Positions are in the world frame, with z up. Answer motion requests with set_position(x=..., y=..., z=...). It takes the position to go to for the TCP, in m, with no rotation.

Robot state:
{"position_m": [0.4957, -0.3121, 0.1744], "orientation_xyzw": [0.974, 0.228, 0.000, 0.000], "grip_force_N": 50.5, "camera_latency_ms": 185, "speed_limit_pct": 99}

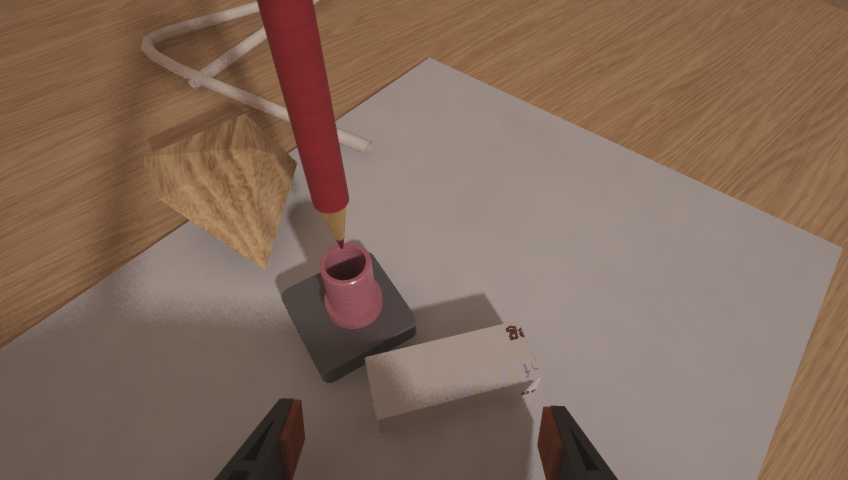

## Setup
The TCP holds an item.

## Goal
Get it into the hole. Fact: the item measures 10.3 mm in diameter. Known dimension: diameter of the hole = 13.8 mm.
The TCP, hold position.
set_position(x=0.4957, y=-0.3121, z=0.1744)

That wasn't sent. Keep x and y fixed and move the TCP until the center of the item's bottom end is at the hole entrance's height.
set_position(x=0.4957, y=-0.3121, z=0.1661)

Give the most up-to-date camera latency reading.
185 ms
